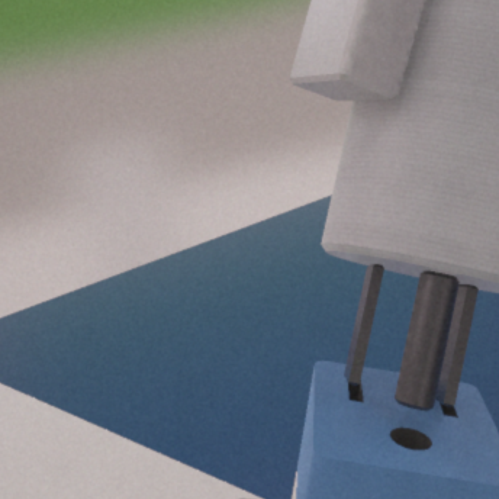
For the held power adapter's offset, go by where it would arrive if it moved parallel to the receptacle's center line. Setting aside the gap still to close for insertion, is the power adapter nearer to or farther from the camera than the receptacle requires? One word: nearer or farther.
nearer

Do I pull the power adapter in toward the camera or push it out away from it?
Push it out away from the camera, 1.7 mm.

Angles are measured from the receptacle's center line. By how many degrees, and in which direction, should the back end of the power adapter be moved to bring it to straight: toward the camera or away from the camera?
19°, toward the camera
